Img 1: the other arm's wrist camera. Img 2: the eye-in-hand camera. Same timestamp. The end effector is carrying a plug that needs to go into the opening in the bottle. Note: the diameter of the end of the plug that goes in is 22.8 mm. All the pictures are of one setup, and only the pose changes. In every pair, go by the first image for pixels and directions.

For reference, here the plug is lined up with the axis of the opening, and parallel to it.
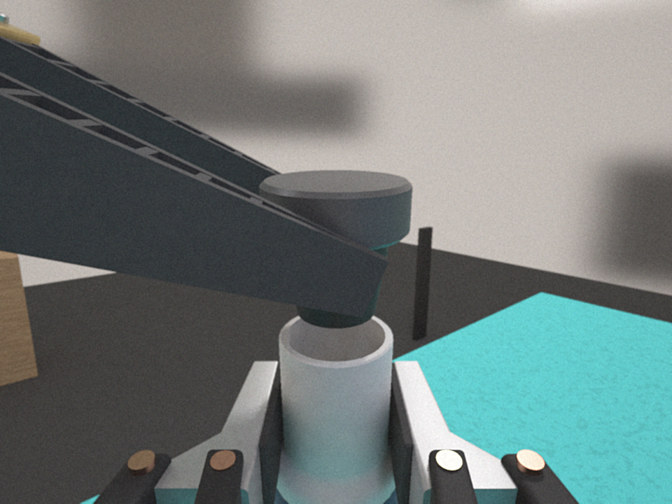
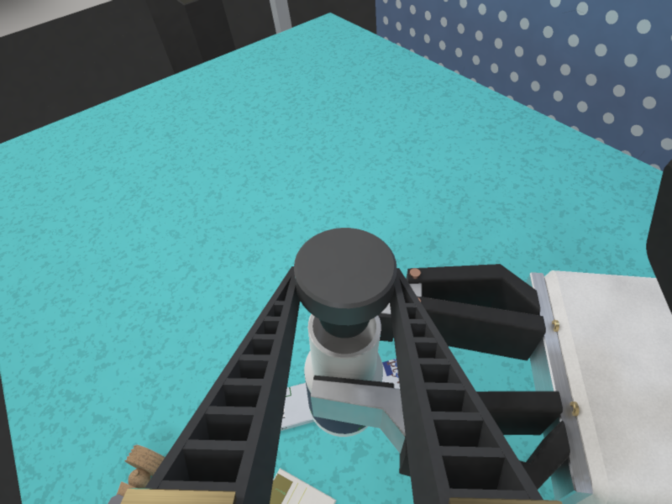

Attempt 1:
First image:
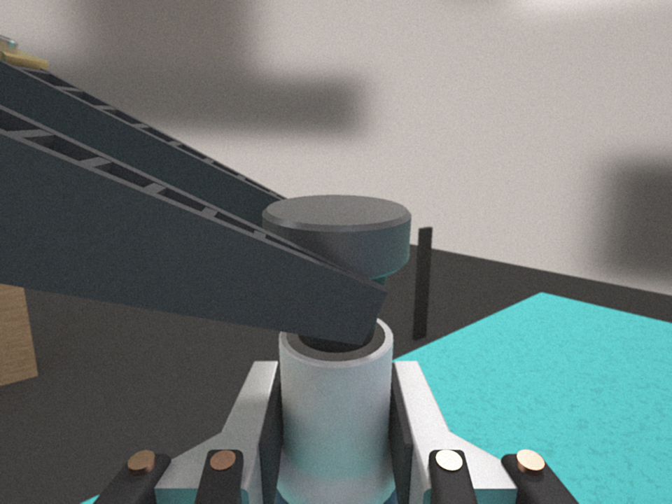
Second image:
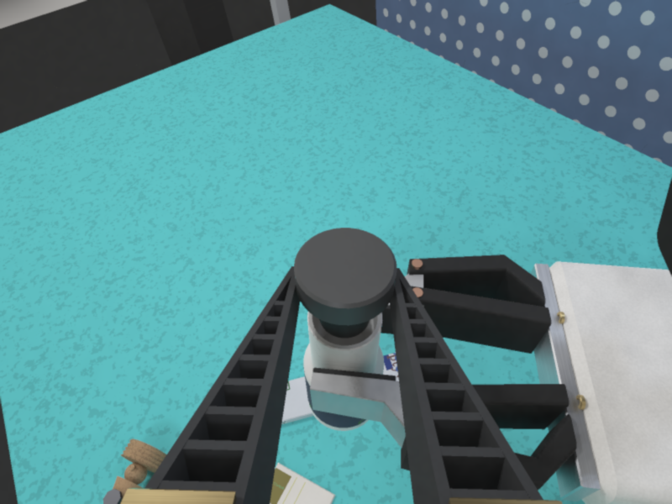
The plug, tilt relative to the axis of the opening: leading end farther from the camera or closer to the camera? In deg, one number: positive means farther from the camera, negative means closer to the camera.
0

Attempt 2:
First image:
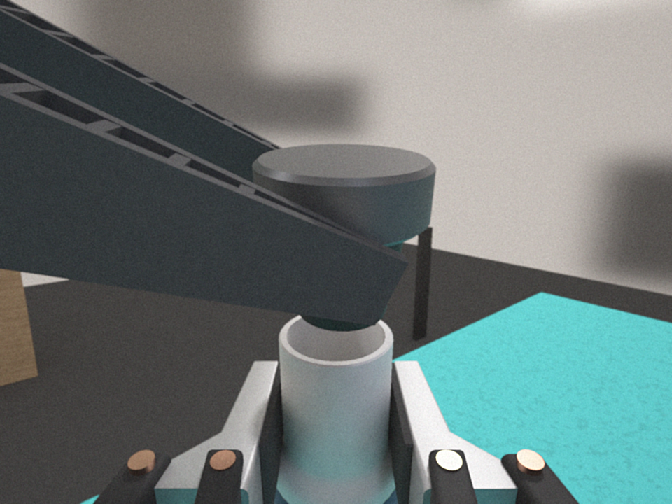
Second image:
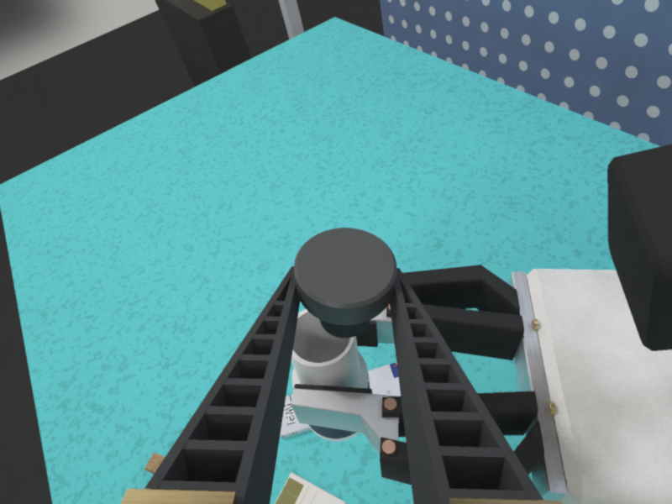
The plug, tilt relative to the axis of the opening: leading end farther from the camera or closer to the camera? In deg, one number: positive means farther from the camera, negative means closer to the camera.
5

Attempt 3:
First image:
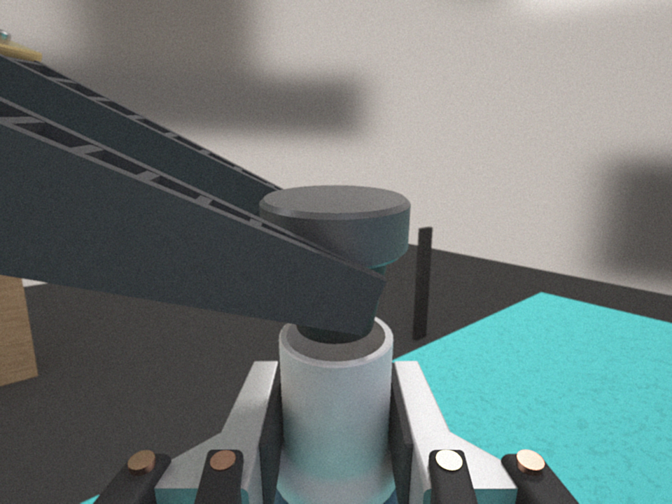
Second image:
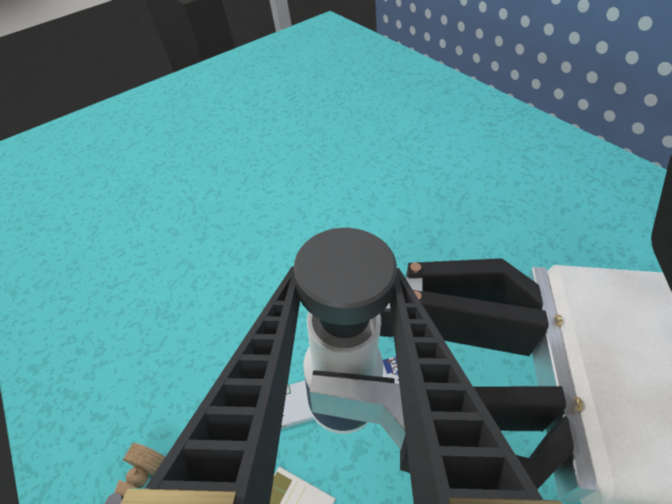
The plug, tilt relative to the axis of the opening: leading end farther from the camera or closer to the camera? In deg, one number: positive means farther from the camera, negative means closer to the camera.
0

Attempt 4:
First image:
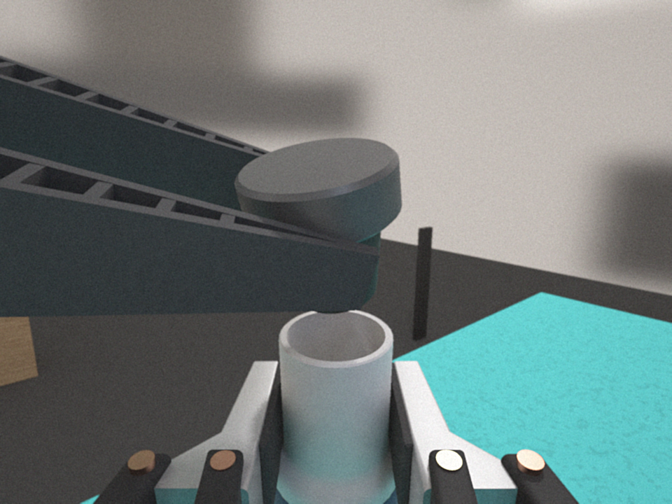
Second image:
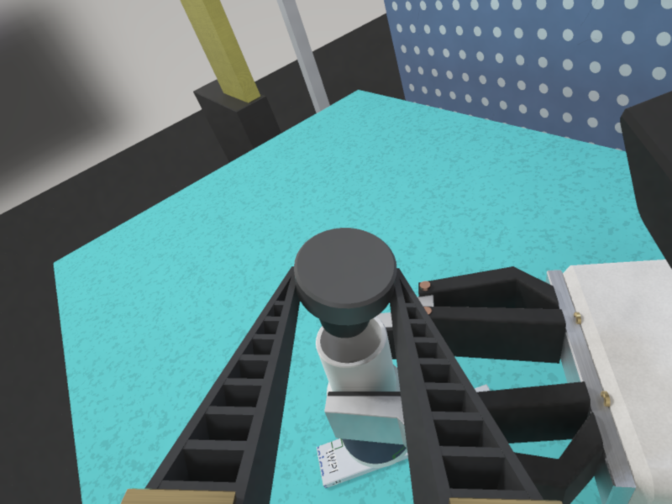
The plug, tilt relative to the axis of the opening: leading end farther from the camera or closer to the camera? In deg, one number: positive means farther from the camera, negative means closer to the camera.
12
